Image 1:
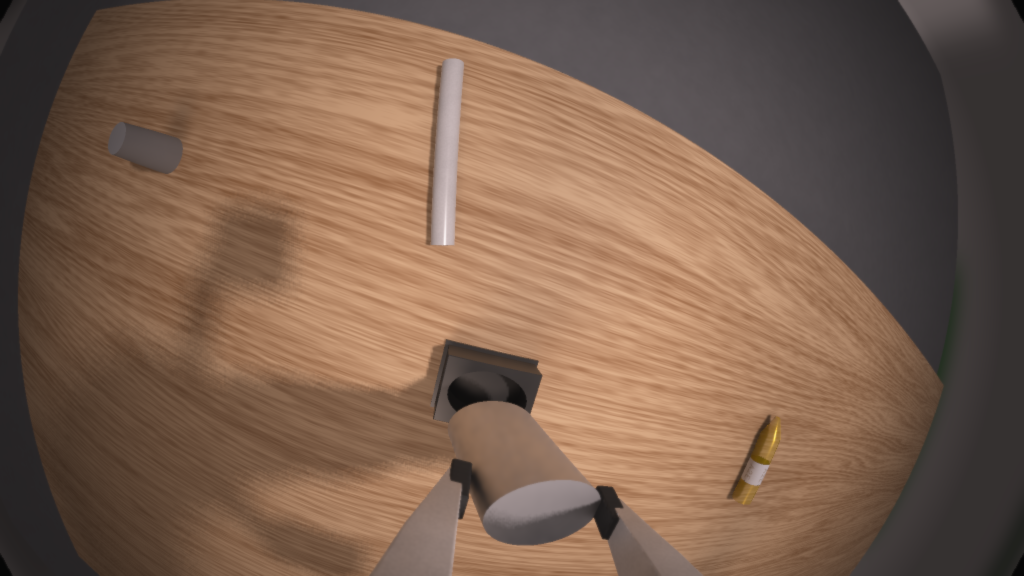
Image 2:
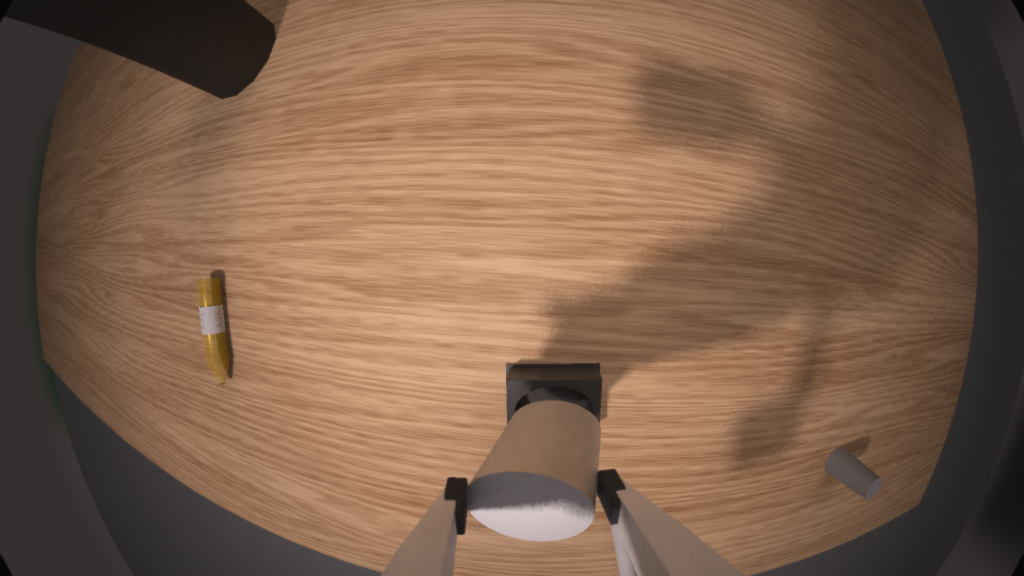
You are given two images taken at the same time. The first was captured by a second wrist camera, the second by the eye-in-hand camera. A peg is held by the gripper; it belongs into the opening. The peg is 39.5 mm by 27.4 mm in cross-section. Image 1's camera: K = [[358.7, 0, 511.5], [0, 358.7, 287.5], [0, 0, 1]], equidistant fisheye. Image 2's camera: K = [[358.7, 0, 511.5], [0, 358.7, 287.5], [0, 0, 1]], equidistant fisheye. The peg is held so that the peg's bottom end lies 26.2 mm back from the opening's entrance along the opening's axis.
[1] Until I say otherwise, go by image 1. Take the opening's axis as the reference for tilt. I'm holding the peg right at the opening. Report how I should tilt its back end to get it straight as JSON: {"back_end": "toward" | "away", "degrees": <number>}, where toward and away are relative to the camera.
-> {"back_end": "toward", "degrees": 4}
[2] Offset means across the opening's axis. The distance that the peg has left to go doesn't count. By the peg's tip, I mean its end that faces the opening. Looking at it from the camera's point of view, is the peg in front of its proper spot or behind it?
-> behind
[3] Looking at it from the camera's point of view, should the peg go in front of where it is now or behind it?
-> front
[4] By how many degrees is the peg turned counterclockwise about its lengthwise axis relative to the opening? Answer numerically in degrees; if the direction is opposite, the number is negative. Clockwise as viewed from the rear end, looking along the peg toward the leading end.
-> 0
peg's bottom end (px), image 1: [493, 429]
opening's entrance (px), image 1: [487, 398]
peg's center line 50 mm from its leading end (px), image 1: [539, 504]
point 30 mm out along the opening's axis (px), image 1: [494, 426]
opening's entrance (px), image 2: [554, 412]
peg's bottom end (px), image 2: [554, 429]
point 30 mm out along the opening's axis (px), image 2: [556, 440]
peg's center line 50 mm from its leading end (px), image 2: [530, 498]
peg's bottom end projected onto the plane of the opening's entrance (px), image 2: [552, 406]
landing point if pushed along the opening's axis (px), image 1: [487, 405]
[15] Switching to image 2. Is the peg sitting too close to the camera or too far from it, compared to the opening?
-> Too close
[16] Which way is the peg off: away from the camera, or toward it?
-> toward
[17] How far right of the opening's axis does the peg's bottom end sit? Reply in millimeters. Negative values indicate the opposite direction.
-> -0.4
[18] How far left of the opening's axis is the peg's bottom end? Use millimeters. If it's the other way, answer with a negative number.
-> 0.4
